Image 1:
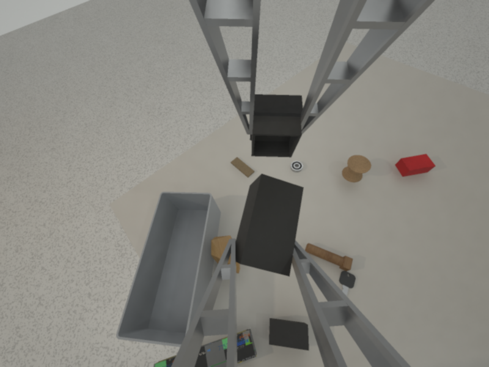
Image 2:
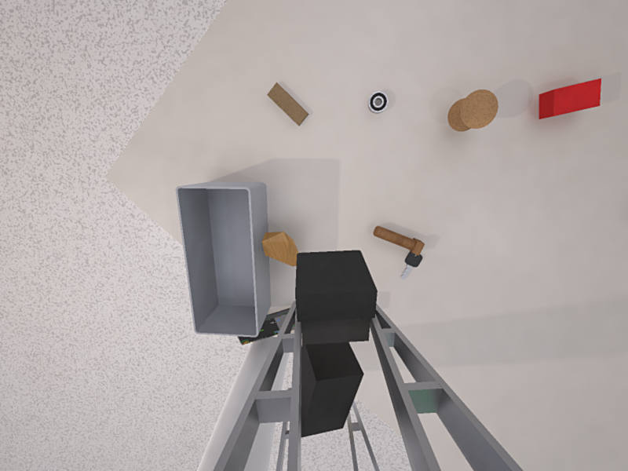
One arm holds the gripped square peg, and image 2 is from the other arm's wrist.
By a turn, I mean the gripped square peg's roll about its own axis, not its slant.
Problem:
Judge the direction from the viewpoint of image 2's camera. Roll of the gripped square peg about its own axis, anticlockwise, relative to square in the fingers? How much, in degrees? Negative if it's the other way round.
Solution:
13.8
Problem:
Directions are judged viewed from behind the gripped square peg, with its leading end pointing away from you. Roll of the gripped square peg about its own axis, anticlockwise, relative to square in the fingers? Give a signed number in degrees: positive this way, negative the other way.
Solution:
-13.8
